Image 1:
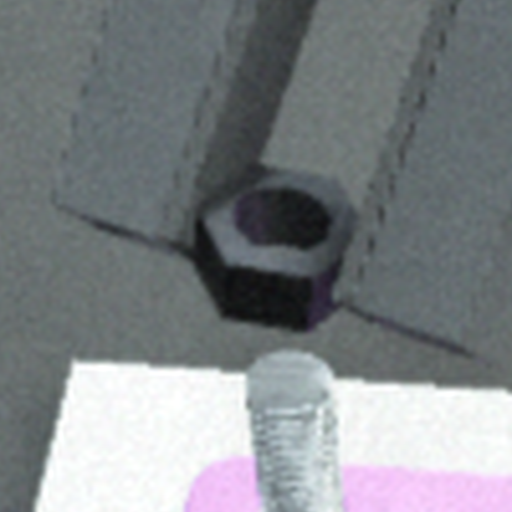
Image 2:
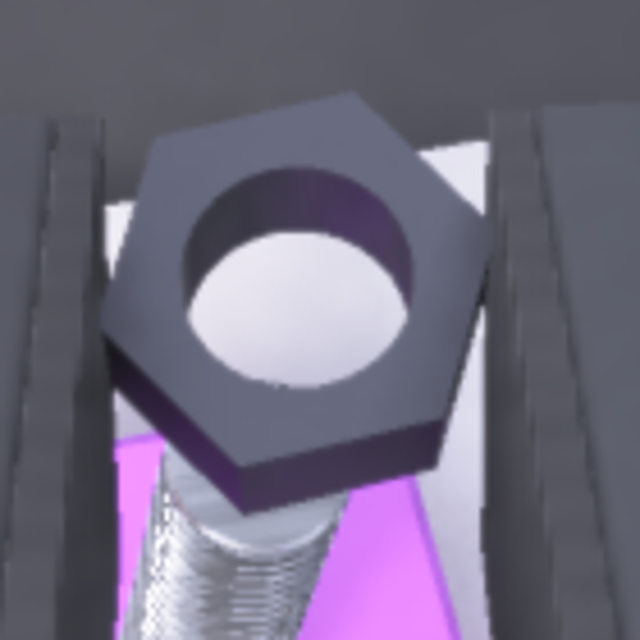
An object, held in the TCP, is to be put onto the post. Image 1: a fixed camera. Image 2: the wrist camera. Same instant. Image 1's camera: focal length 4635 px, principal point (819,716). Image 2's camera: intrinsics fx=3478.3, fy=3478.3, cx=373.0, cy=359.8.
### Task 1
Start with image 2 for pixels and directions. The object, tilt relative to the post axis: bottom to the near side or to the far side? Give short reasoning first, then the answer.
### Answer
Bottom at (297,336)
10 mm back along its center line: (297,244)
If it were straight, that would be at (333,219)
The difference has a component of 32.8 px to the near side
At about 25.52 px/mm, that's 32.8 / 25.52 = 1.3 mm
Its upper end leans asin(1.3 / 10) = 7° that way, so its bottom points to the far side
Answer: far side

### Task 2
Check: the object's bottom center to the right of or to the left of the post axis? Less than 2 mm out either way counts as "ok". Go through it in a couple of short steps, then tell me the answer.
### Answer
Bottom at (297,336), post at (259,463)
Gap along the axis ≈ 12.7 mm
Pushed straight on, it lands at (259,463)
Its miss has a component of 0.1 px right
Scale that way ≈ 24.47 px/mm
Offset = 0.1 / 24.47 = 0.0 mm
Answer: ok

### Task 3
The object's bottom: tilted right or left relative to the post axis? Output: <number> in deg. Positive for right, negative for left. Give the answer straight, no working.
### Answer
5
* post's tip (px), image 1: (288,380)
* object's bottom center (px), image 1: (276,278)
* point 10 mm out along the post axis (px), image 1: (278,300)
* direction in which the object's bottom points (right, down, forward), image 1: [-0.16, 0.66, 0.73]
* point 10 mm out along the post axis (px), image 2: (289,364)
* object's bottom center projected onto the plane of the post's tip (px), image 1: (288,380)
